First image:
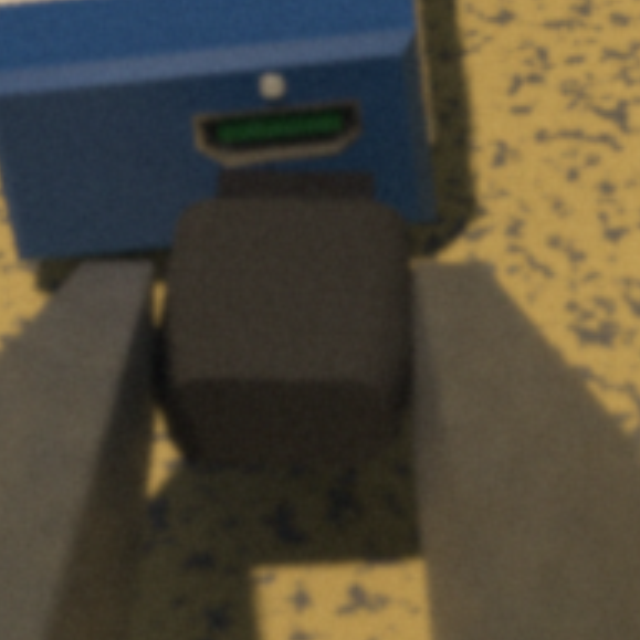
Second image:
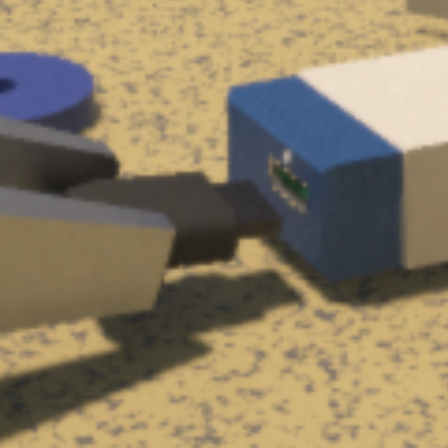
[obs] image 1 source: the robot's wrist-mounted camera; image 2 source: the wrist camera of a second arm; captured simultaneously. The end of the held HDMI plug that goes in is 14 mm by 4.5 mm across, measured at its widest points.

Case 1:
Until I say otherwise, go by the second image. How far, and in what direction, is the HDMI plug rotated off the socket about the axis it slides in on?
6.9 degrees clockwise

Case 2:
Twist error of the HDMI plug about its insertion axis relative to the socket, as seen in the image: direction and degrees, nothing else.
clockwise 6.9°

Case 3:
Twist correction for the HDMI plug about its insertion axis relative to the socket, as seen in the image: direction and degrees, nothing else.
counterclockwise 6.9°

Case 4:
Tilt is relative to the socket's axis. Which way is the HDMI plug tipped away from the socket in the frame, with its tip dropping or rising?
dropping

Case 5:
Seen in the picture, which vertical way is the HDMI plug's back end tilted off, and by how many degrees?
Up, 5.3°

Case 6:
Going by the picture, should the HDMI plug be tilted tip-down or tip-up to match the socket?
tip-up

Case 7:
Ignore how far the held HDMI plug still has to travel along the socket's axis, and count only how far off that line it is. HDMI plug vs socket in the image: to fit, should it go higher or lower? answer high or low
high

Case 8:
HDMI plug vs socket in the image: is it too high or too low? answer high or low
low

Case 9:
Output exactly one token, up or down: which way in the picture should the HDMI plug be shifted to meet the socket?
up
